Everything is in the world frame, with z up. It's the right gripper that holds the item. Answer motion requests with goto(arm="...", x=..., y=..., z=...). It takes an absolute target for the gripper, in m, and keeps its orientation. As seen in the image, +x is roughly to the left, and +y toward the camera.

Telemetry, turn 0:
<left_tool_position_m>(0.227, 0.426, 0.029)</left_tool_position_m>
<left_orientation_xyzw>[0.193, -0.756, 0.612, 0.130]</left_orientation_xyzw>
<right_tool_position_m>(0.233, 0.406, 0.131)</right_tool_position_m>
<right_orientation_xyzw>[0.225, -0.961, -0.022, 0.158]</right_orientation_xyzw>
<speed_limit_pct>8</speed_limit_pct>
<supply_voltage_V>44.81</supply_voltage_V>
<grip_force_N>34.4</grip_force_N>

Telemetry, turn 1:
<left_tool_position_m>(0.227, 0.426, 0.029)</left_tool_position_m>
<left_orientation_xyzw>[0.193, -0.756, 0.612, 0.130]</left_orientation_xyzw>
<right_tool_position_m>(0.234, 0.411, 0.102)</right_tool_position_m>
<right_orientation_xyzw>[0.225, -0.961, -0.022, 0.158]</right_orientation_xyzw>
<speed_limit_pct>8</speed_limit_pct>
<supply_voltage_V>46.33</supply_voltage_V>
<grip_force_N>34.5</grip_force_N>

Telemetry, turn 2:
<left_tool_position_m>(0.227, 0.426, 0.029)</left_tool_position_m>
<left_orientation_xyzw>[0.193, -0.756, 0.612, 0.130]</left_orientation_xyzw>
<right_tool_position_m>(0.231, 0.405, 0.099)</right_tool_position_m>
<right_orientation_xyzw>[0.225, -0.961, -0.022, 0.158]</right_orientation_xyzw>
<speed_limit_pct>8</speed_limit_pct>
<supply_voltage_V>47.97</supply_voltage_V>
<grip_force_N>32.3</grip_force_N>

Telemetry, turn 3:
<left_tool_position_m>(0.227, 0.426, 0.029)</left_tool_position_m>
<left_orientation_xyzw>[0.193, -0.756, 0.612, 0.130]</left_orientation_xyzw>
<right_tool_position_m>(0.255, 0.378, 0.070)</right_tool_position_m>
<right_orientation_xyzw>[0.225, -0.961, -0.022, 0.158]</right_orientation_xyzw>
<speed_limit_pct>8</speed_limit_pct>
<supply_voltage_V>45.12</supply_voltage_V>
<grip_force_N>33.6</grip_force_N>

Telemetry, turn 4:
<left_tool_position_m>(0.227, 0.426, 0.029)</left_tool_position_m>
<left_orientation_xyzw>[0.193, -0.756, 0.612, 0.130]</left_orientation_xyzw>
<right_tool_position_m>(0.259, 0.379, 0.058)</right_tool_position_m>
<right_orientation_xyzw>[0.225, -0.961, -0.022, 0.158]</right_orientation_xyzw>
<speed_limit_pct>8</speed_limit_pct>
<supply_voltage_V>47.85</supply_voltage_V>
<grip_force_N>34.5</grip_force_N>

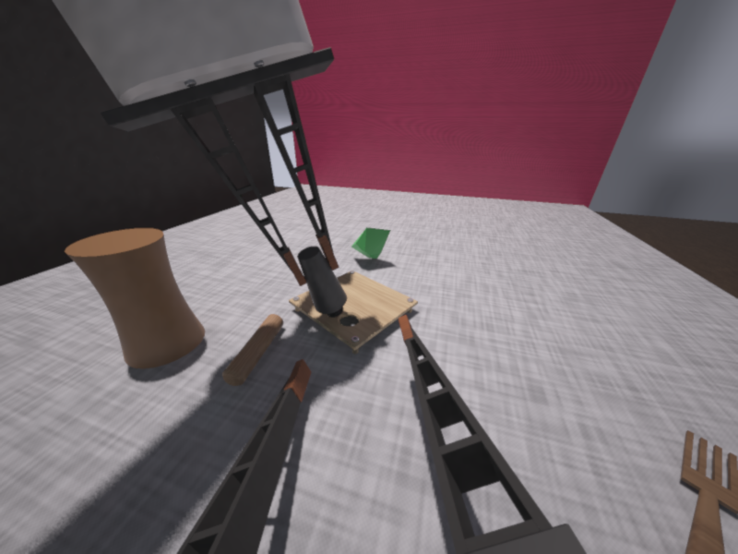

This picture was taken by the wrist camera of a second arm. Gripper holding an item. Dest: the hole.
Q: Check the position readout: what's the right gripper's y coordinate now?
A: 0.379
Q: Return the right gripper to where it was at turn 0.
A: goto(arm="right", x=0.233, y=0.406, z=0.131)
